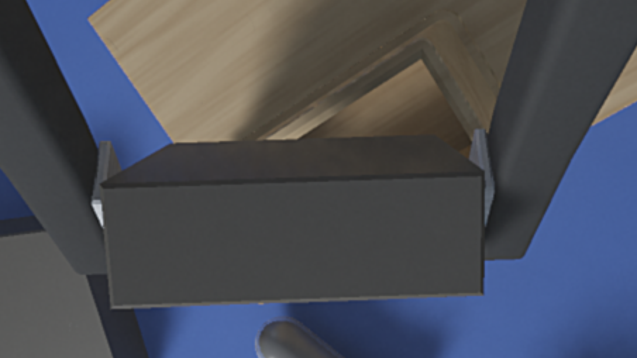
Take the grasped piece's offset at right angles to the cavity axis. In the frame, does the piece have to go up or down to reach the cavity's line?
It has to go down in the frame.
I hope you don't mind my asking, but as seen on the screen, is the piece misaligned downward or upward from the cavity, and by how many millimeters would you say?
Upward, 3 mm
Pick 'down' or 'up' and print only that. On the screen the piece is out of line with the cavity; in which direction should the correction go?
down
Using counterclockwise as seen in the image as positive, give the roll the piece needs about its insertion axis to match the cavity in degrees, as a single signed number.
31.6
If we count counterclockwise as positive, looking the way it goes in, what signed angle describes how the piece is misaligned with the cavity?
-31.6°
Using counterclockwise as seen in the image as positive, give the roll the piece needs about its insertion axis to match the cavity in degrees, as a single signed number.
31.6
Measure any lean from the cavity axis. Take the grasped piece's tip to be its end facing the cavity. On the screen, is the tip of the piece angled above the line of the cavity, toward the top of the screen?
No
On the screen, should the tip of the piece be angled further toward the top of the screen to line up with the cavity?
Yes
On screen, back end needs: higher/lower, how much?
Lower, 9.6°
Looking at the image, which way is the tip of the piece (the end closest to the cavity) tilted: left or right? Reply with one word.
left
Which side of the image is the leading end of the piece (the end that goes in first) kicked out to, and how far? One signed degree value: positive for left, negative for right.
15.5°
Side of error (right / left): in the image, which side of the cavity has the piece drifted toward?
Left
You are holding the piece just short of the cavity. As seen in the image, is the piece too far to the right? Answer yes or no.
No
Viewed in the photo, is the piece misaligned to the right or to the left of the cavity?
Left
